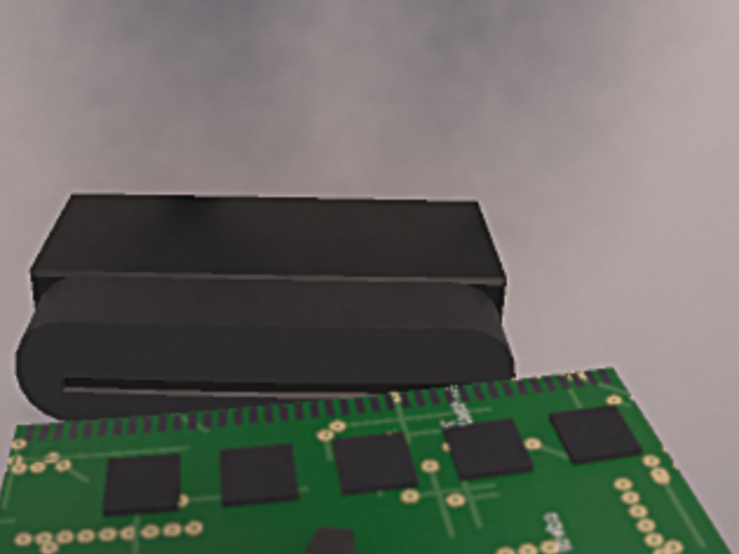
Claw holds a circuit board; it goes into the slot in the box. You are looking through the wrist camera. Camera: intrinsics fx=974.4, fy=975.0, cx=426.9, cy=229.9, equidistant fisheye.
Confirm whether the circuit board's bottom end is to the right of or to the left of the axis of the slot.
Right

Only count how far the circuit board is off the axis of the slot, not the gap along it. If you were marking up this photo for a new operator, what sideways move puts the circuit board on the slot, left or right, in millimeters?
Left, 8.6 mm

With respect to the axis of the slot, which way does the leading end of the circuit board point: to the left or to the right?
Left

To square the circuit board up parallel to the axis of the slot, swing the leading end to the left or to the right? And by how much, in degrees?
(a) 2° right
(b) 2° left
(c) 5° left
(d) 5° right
d

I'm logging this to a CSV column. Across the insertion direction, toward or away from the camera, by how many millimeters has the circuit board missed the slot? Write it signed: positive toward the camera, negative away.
35.5

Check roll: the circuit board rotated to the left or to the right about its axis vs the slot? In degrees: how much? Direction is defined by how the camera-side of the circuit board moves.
4° left

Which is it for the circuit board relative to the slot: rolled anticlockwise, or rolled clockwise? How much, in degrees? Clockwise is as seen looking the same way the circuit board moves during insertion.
4° anticlockwise
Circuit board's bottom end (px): (319, 404)
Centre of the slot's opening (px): (266, 390)
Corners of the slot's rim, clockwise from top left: (70, 380), (465, 386), (464, 395), (71, 389)
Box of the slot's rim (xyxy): [70, 380, 465, 395]
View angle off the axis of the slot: 35°
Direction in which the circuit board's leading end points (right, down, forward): [-0.19, -0.42, 0.89]
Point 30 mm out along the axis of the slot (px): (260, 487)
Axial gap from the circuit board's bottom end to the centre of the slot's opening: 54.4 mm
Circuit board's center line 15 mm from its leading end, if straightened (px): (321, 476)
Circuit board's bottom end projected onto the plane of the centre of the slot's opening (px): (317, 230)
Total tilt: 5°
